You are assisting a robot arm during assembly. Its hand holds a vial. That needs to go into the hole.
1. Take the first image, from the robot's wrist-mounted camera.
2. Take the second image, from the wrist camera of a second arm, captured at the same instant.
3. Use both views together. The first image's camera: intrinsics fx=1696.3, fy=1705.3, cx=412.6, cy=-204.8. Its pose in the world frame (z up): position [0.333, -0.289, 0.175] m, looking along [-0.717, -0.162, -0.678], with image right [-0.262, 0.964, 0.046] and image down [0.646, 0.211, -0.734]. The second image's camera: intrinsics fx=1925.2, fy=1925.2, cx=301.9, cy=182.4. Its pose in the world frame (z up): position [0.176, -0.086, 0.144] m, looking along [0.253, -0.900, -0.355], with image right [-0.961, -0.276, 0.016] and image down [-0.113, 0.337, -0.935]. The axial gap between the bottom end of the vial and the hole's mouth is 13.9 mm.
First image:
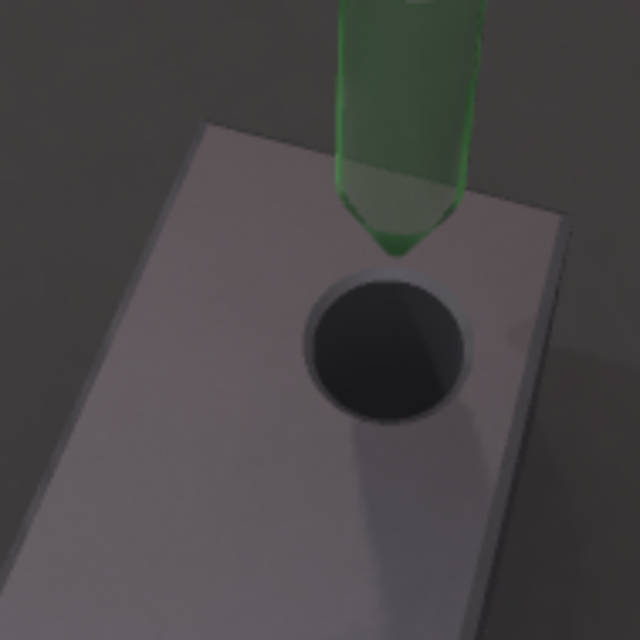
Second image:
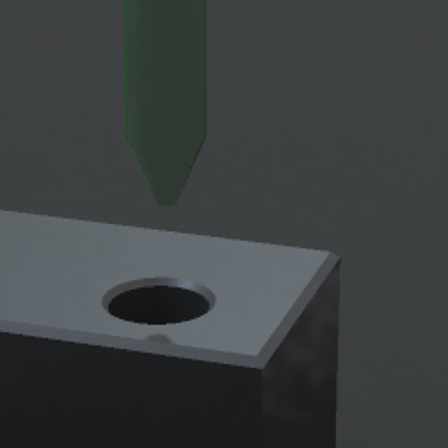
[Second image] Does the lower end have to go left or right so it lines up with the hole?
left
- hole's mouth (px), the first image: (388, 342)
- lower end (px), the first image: (396, 243)
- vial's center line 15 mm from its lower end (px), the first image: (403, 133)
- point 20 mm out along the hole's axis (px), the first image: (398, 213)
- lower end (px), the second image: (166, 203)
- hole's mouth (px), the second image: (158, 300)
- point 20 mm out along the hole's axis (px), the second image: (157, 158)
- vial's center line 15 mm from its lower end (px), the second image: (165, 93)
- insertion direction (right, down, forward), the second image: [-0.02, 0.93, 0.36]
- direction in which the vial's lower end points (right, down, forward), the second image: [-0.02, 0.94, 0.35]
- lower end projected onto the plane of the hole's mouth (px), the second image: (167, 300)
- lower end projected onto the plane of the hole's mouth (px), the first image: (390, 331)
